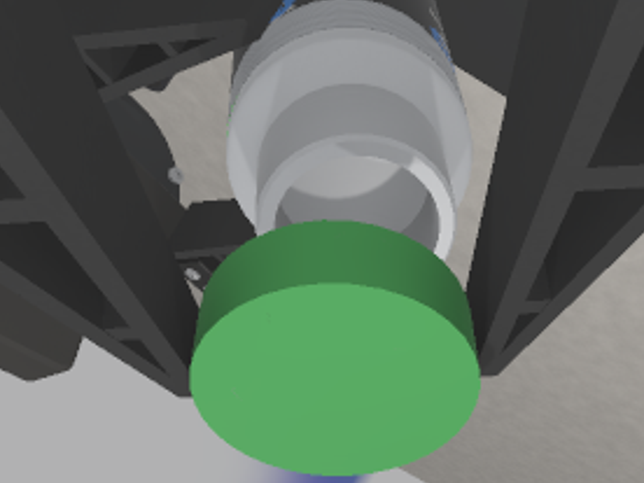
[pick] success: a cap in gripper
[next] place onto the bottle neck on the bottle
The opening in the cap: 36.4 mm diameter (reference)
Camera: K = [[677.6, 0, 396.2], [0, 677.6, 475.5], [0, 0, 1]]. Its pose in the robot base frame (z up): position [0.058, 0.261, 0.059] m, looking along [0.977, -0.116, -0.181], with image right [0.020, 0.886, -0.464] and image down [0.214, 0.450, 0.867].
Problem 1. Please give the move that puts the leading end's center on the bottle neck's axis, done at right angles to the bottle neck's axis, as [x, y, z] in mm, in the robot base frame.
[1.1, 4.0, -2.2]

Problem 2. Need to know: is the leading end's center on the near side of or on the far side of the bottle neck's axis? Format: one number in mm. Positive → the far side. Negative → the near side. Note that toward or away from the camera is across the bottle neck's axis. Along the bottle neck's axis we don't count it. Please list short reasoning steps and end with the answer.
Leading end at [337, 334], bottle neck at [357, 234]
Gap along the axis ≈ 25.0 mm
Pushed straight on, it lands at [331, 231]
Its miss has a component of 4.9 px to the near side
Scale that way ≈ 4.95 px/mm
Offset = 4.9 / 4.95 = 1.0 mm
Answer: -1.0

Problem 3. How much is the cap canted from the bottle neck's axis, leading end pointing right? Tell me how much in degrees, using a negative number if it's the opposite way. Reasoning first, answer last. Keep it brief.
Leading end at [337, 334]
10 mm back along its center line: [337, 384]
If it were straight, that would be at [340, 384]
The difference has a component of 3.0 px left
At about 6.97 px/mm, that's 3.0 / 6.97 = 0.4 mm
Its back end leans asin(0.4 / 10) = 2° that way, so its leading end points right
Answer: 2

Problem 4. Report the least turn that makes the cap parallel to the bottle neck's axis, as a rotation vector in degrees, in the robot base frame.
[-2, 0, -1]

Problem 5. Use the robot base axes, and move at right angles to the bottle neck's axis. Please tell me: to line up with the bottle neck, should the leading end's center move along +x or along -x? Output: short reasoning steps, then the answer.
Move right ≈ 4.6 mm, along [0.05, 0.84, -0.54]
Move to the far side ≈ 1.0 mm, along [0.93, 0.16, 0.33]
x: 4.6 × 0.05 + 1.0 × 0.93 = 1.2 mm
Answer: +x

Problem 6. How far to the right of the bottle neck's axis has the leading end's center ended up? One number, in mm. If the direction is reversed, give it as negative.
-4.6
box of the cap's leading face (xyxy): [200, 218, 470, 417]
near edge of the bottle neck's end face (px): [352, 141]
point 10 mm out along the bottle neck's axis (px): [361, 272]
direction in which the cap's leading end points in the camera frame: [-0.05, -0.83, 0.55]
